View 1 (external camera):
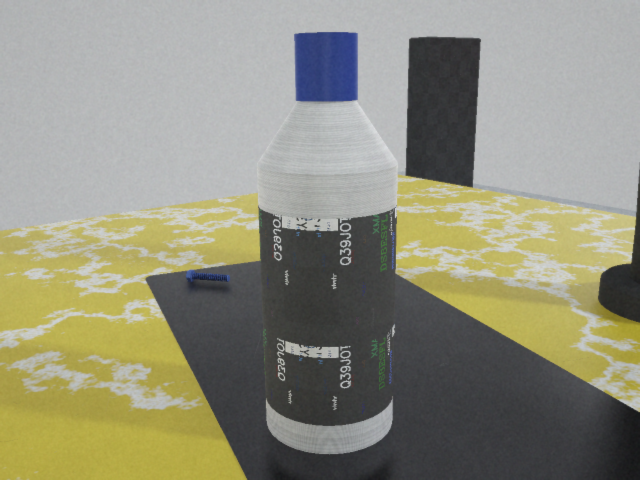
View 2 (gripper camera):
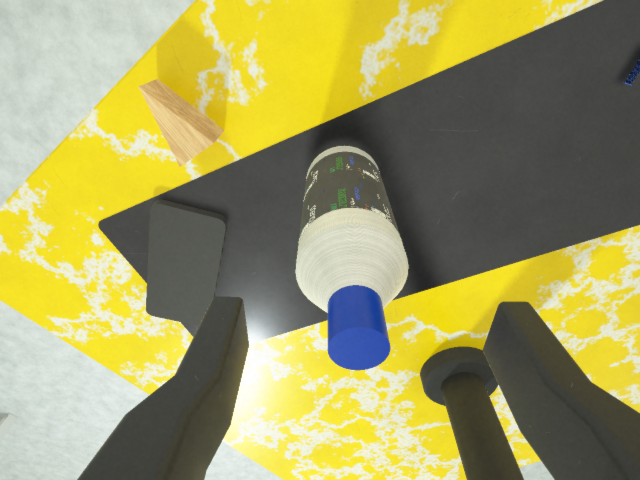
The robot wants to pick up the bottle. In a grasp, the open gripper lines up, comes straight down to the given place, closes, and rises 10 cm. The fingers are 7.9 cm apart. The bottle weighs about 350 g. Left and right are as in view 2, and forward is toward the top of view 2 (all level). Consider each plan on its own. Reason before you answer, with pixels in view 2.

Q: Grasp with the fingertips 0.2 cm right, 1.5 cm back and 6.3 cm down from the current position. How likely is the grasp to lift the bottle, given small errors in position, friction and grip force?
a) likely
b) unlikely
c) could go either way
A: Open fingertips: (276, 253) and (437, 256)
Their height above the table: 15.2 cm
Way in: clear.
The fingers overlap it by 0.5 cm from their tips.
They meet a corner or a slope.
That's too steep for friction to hold.
Answer: b

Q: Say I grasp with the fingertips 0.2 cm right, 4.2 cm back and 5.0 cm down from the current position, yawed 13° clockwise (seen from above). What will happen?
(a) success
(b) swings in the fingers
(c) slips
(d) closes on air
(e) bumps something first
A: Open fingertips: (279, 297) and (430, 326)
Their height above the table: 16.5 cm
Way in: clear.
The fingers overlap it by 2.3 cm from their tips.
Width at the pads: 2.7 cm
Once gripped, the pads press on it head-on.
Weight: about 350 g
Center of mass: (347, 225), 0.0 cm horizontally from the middle of where it's gripped
The pads can hold that.
Answer: a

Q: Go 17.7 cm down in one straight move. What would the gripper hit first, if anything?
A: Path of the gripper's tip: (367, 326) to (345, 149)
Height above the table: 21.6 cm to 3.8 cm
After 12.5 cm, the body of the gripper hits the bottle at (356, 273).
Answer: The bottle

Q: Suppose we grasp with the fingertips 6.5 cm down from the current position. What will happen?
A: Open fingertips: (271, 224) and (438, 227)
Their height above the table: 15.1 cm
Way in: clear.
Between the pads: nothing. They close 1.1 cm to the side of it.
Answer: The fingers miss it, and close on air.

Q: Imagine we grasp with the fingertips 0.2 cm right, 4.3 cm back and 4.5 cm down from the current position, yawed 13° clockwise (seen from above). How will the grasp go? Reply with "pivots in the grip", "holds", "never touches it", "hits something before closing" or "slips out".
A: Open fingertips: (278, 306) and (432, 336)
Their height above the table: 17.0 cm
Way in: clear.
The fingers overlap it by 1.9 cm from their tips.
Width at the pads: 2.7 cm
Once gripped, the pads press on it head-on.
Weight: about 350 g
Center of mass: (347, 225), 0.1 cm horizontally from the middle of where it's gripped
The pads can hold that.
Answer: holds
